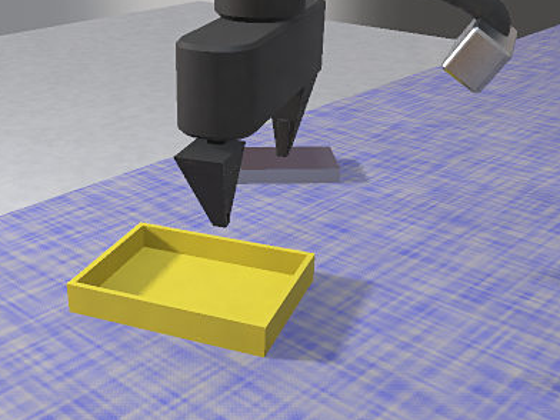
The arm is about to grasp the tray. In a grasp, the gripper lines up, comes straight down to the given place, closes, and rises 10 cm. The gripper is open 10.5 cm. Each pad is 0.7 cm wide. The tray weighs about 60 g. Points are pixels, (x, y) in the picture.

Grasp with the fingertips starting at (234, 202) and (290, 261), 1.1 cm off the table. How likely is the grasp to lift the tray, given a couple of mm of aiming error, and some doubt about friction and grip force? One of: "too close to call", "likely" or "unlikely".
unlikely
